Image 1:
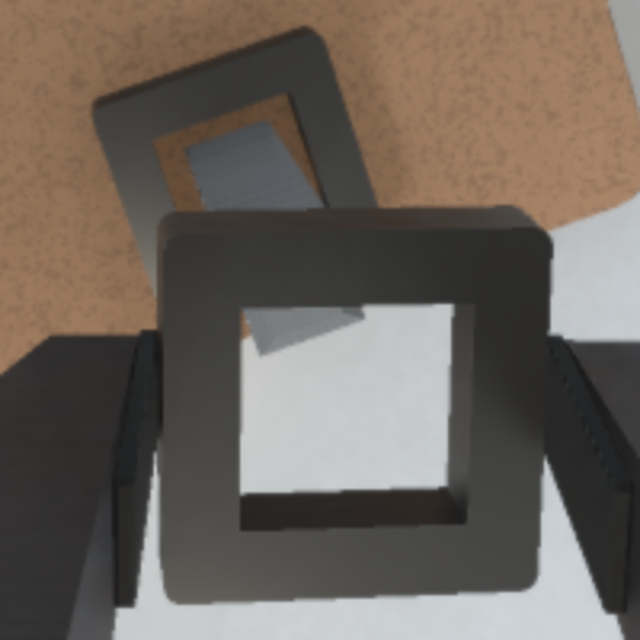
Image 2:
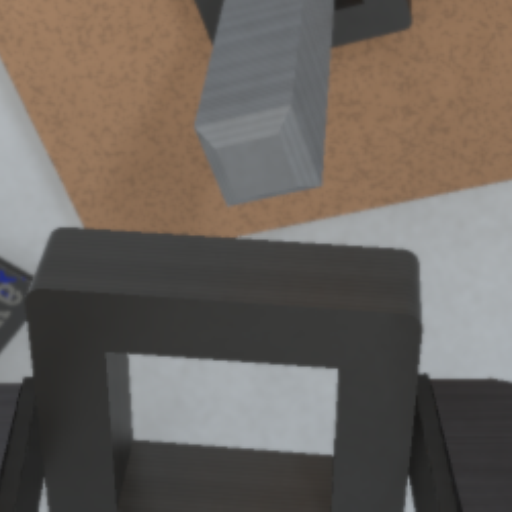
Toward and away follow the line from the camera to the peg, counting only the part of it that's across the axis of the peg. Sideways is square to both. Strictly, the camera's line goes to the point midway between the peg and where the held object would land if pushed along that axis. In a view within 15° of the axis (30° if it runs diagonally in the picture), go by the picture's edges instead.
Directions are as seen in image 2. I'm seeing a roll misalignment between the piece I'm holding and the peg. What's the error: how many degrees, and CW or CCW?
19° CW

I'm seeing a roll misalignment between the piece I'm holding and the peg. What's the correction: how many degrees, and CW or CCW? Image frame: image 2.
19° CCW

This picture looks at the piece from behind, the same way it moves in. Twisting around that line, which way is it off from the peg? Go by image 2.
Clockwise.
